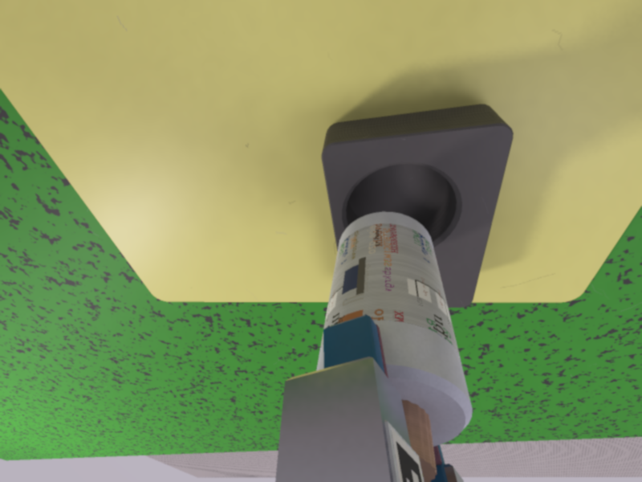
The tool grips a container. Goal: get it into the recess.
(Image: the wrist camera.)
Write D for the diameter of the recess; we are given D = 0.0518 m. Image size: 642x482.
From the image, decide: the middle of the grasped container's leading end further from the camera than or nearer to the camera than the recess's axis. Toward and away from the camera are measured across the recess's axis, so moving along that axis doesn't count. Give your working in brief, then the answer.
Leading end at x=384, y=249, recess at x=399, y=215
Gap along the axis ≈ 12.5 mm
Pushed straight in, it lands at x=382, y=232
Its miss has a component of 14.6 px further from the camera
Scale that way ≈ 1.6 px/mm
Offset = 14.6 / 1.6 = 9.1 mm
Answer: further
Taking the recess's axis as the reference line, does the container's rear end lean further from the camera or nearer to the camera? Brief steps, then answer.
If it were straight, the container would be seen about 43° from end-on
It's seen about 37° from end-on
Its rear end leans 43 - 37 = 6° nearer to the camera, so its leading end points further from the camera
Answer: nearer
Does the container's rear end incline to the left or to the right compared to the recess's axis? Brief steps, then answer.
Leading end at x=384, y=249
50 mm back along its center line: x=386, y=336
If it were straight, that would be at x=392, y=345
The difference has a component of 4.8 px to the left
At about 2.94 px/mm, that's 4.8 / 2.94 = 1.6 mm
Its rear end leans asin(1.6 / 50) = 2° that way, so its leading end points to the right
Answer: left
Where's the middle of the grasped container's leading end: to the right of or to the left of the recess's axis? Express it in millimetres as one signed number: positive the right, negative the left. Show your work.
Leading end at x=384, y=249, recess at x=399, y=215
Gap along the axis ≈ 12.5 mm
Pushed straight in, it lands at x=382, y=232
Its miss has a component of 19.1 px to the left
Scale that way ≈ 2.09 px/mm
Offset = 19.1 / 2.09 = 9.1 mm
Answer: -9.1
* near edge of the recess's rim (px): x=395, y=167
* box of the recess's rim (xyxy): [345, 166, 457, 254]
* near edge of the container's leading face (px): x=379, y=213
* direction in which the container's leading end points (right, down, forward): [0.15, -0.58, 0.80]
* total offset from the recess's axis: 12.9 mm
